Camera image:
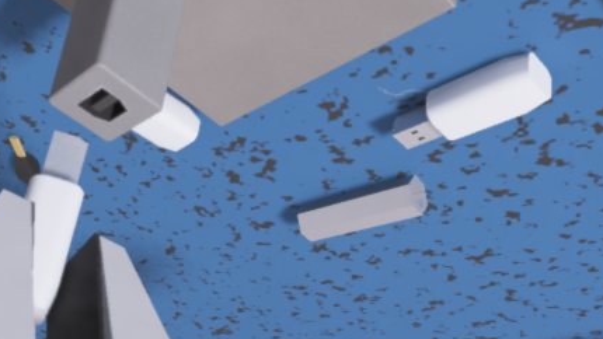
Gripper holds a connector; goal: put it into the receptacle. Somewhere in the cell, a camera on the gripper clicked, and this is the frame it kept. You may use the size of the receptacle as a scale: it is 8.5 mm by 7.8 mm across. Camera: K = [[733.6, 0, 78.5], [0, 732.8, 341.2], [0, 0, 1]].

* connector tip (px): (69, 144)
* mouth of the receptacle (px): (103, 106)
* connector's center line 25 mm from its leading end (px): (39, 251)
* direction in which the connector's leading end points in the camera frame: [0.24, -0.92, 0.30]
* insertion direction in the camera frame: [0.21, -0.92, 0.33]
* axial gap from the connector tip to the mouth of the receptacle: 5.9 mm
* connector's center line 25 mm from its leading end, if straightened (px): (42, 250)
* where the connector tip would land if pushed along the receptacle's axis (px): (75, 121)
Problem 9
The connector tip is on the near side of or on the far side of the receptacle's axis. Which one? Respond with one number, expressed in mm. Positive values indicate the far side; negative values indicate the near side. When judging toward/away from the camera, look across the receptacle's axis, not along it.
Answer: +7.3
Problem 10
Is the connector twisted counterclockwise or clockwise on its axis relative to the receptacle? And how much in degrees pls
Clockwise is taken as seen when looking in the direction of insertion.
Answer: counterclockwise, 29°
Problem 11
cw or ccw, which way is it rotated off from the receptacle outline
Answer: ccw
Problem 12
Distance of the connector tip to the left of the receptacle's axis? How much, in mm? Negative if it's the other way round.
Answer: +4.8
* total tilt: 2°
